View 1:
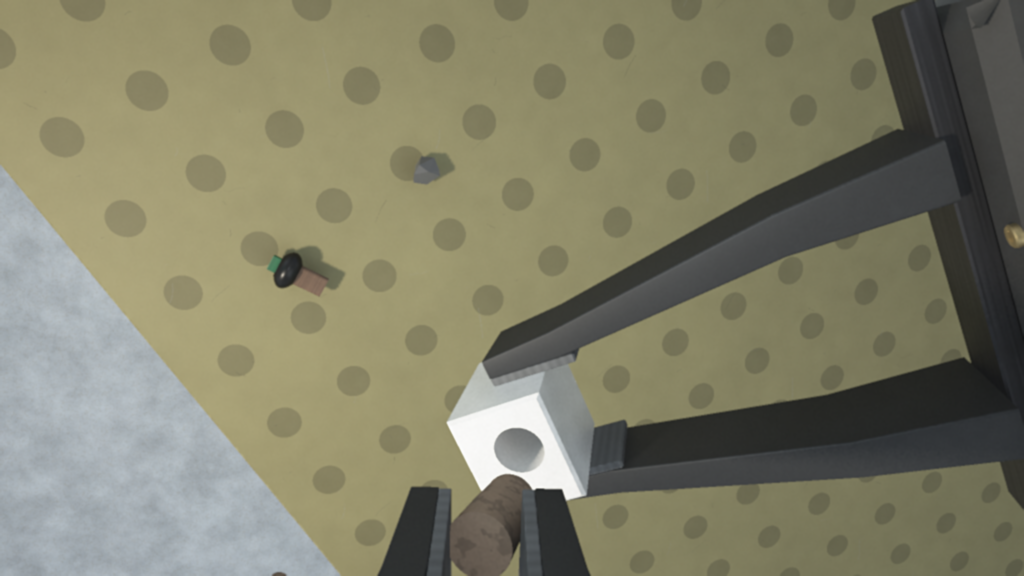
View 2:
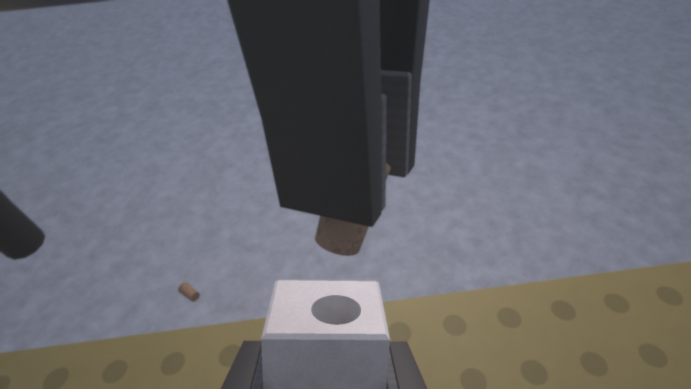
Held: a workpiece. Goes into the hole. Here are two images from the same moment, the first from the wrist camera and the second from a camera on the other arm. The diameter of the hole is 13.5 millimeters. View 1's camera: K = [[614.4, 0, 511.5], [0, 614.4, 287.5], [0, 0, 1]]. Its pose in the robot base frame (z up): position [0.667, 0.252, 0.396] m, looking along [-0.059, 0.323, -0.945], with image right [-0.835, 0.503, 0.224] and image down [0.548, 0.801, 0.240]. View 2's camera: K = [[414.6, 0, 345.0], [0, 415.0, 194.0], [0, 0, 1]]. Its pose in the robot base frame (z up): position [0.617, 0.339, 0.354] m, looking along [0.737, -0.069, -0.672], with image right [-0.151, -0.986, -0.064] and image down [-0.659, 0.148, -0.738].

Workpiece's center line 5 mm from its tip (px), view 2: (342, 225)
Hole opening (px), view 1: (519, 450)
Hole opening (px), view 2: (336, 309)
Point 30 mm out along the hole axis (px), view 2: (339, 204)
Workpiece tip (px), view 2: (337, 243)
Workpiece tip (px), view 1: (510, 498)
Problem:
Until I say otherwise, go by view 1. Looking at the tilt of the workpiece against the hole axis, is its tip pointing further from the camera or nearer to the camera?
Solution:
Further
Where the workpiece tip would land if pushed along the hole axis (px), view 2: (335, 312)
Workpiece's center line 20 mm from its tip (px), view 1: (482, 540)
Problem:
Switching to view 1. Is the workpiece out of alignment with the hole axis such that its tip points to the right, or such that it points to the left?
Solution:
Right
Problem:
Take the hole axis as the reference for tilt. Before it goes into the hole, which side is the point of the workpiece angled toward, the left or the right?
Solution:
It's angled toward the right.
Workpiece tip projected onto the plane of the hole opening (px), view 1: (525, 449)
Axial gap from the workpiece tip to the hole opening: 20 mm
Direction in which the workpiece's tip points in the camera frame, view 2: [-0.27, 0.91, 0.31]
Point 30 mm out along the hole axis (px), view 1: (494, 528)
